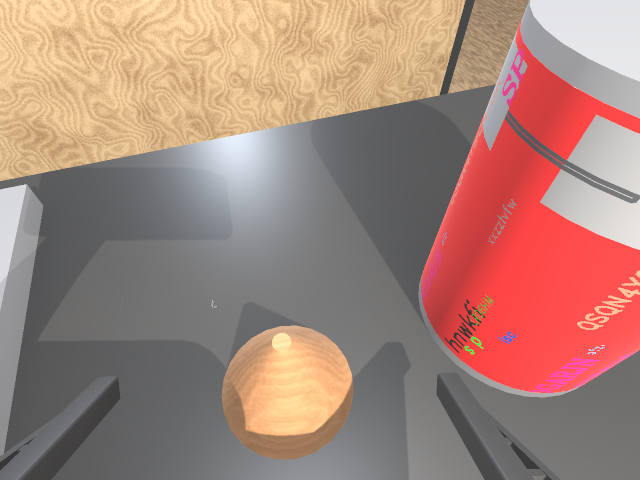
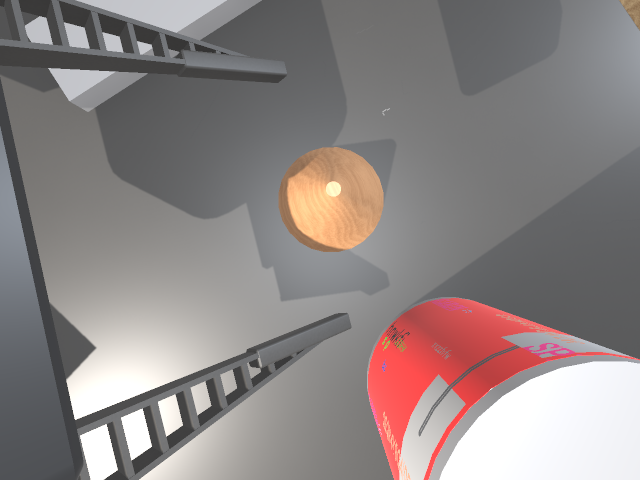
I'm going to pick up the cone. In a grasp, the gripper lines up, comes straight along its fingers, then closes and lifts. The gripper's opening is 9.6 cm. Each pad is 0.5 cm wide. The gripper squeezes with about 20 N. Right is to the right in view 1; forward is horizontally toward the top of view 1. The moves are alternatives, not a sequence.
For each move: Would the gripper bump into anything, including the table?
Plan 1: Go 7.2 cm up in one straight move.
No.
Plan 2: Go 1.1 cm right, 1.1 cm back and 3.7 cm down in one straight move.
Yes.
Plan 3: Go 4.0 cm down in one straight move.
Yes.
